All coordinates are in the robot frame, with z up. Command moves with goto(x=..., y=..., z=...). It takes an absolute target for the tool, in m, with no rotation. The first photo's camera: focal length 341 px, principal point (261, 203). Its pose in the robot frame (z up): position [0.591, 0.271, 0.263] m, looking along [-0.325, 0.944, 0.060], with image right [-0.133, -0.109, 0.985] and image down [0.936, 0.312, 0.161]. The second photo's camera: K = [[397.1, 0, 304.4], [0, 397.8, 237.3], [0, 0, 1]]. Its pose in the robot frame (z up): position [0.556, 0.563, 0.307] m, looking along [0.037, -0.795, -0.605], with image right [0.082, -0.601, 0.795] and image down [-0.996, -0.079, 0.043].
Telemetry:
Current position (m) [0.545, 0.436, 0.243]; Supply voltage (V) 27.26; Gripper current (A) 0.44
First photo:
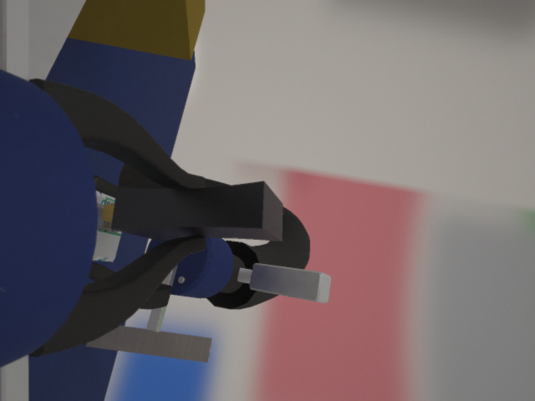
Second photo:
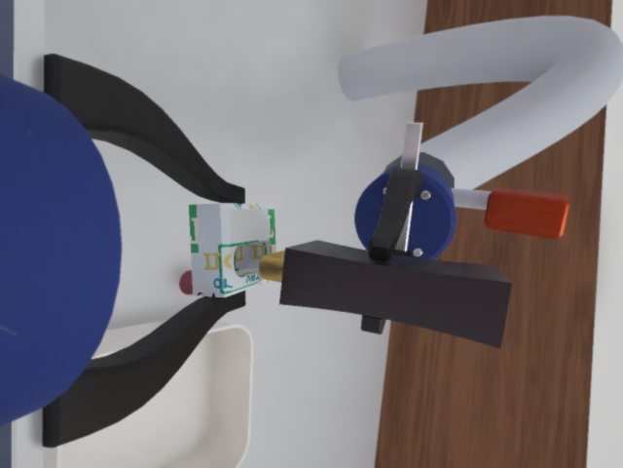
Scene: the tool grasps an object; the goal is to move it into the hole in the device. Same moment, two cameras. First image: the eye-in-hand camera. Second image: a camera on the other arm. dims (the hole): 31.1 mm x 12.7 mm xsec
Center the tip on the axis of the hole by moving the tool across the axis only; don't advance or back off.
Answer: goto(x=0.547, y=0.436, z=0.243)
